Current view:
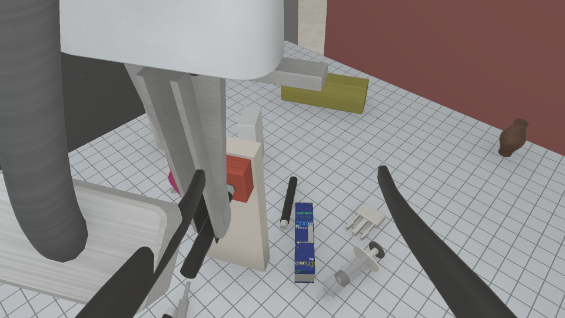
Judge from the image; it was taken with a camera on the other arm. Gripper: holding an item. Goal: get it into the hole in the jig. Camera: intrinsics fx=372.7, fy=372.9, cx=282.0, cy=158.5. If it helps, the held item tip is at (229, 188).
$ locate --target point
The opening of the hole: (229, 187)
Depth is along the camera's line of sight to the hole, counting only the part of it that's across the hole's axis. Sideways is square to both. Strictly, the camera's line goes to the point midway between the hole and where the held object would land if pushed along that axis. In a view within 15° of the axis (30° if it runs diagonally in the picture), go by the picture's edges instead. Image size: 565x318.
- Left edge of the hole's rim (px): (224, 185)
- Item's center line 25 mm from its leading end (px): (216, 215)
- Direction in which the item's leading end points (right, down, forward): [0.21, -0.60, 0.77]
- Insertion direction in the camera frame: [0.29, -0.67, 0.69]
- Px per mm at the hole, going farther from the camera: 0.9
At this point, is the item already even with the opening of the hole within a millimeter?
Yes
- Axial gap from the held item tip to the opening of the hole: 0.6 mm
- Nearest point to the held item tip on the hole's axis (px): (229, 188)
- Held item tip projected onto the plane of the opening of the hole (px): (229, 187)
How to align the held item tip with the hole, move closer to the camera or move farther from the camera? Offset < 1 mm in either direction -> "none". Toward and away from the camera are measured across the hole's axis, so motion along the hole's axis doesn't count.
none
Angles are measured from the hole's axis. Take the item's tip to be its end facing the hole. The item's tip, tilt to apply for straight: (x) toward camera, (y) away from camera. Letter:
x
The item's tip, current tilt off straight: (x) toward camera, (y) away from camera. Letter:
y
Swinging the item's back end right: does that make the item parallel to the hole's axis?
No
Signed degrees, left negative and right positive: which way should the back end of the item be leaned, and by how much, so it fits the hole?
-1.6°
